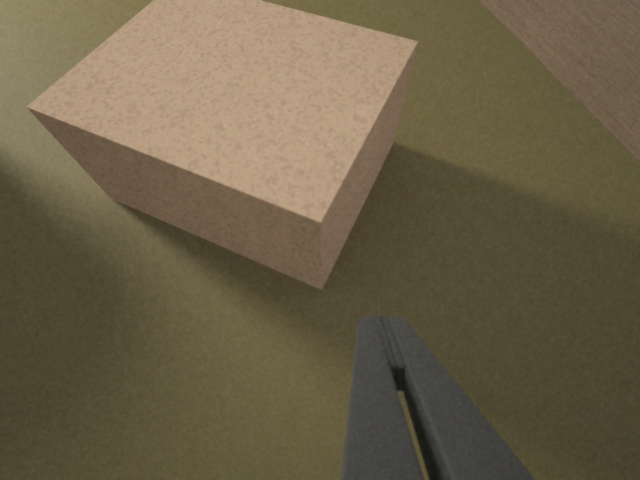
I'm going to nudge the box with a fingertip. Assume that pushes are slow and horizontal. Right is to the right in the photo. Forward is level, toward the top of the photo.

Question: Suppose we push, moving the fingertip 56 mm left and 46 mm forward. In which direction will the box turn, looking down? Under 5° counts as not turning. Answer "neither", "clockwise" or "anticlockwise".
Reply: neither
